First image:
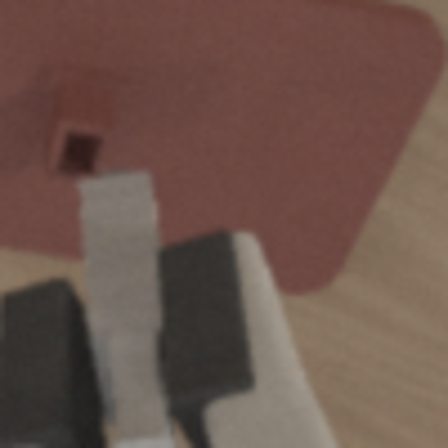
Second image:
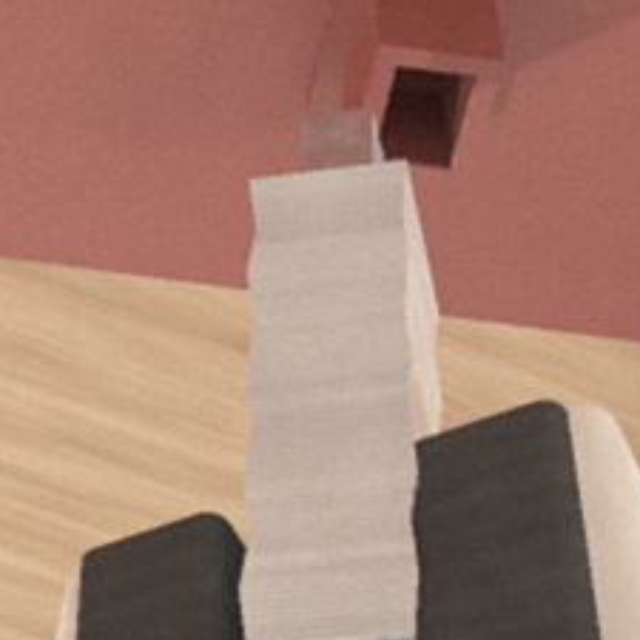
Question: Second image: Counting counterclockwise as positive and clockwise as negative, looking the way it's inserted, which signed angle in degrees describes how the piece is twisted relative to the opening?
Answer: 21°
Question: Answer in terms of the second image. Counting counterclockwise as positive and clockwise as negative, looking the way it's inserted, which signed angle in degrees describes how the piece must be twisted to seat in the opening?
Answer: -21°
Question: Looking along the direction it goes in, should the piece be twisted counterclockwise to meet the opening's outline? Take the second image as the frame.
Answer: No.
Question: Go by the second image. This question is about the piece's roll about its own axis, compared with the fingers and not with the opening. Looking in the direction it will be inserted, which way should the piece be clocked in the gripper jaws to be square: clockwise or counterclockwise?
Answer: Counterclockwise
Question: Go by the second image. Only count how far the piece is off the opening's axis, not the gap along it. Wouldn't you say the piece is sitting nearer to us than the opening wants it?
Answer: Yes
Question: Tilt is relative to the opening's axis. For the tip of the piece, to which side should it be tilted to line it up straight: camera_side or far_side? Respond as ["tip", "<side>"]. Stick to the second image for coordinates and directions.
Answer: ["tip", "far_side"]
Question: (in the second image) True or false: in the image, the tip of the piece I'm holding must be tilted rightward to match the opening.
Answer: False
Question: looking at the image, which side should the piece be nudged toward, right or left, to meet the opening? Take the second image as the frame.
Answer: right
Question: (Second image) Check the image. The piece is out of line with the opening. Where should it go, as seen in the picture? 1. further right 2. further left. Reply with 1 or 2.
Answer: 1
